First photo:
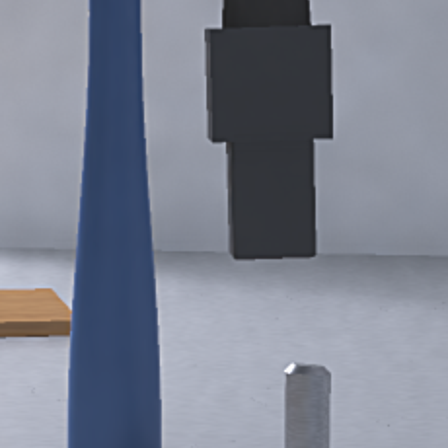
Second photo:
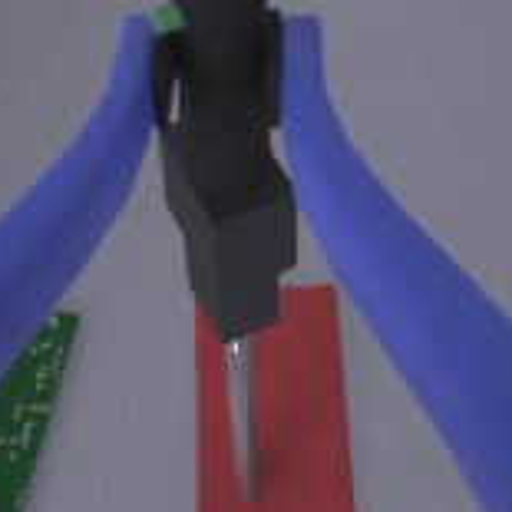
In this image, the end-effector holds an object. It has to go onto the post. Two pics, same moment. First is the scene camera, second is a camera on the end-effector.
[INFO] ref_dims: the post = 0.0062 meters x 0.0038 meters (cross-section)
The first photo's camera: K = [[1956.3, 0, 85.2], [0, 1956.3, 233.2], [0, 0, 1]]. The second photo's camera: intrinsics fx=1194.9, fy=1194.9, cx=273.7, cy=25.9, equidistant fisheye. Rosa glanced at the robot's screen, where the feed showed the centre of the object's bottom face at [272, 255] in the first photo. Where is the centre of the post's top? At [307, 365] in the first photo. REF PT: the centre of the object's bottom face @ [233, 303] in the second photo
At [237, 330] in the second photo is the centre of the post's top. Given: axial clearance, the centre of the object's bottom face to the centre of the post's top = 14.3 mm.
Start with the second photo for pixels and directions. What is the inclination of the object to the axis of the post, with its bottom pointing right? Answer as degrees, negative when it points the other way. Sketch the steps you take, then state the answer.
Bottom at [233, 303]
50 mm back along its center line: [220, 32]
If it were straight, that would be at [213, 21]
The difference has a component of 5.4 px right
At about 9.93 px/mm, that's 5.4 / 9.93 = 0.5 mm
Its rear end leans asin(0.5 / 50) = 1° that way, so its bottom points left
Answer: -1

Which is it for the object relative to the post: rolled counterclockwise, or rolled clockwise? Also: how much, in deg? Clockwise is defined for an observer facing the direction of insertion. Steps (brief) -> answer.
Across its bottom, its midline runs from [204, 315] to [262, 291]
Matched to the post, that would run from [201, 304] to [265, 302]
So it's rolled about 24° counterclockwise
Answer: Counterclockwise, 24°

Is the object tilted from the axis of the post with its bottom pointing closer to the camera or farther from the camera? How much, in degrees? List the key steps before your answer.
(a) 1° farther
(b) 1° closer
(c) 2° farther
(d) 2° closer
If it were straight, the object would be seen about 34° from end-on
It's seen about 33° from end-on
Its rear end leans 34 - 33 = 1° closer to the camera, so its bottom points farther from the camera
Answer: a

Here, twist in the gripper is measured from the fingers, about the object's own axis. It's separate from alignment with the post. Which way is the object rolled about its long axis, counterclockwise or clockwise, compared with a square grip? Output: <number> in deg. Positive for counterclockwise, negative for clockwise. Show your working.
Across its bottom, its midline runs from [204, 315] to [262, 291]
Square in the fingers, that would run from [201, 303] to [265, 303]
So it's rolled about 26° counterclockwise
Answer: +26

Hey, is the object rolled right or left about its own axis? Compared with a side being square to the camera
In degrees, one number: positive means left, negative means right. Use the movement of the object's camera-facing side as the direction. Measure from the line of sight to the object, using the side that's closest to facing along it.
-23

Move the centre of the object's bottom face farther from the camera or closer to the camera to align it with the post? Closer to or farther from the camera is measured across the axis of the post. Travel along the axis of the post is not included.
Farther

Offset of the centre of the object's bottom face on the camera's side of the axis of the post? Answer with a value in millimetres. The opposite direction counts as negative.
+5.1
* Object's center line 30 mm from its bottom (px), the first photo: [266, 27]
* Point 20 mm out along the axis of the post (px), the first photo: [309, 214]
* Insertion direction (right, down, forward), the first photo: [0.00, 0.99, 0.11]
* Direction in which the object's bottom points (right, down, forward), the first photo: [0.03, 0.99, 0.11]
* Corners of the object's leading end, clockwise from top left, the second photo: [187, 284], [244, 261], [280, 322], [221, 347]
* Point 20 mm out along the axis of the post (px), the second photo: [231, 246]
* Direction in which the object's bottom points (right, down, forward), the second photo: [0.00, 0.72, 0.70]
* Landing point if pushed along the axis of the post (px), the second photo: [237, 360]
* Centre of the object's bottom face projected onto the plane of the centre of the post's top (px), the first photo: [271, 362]
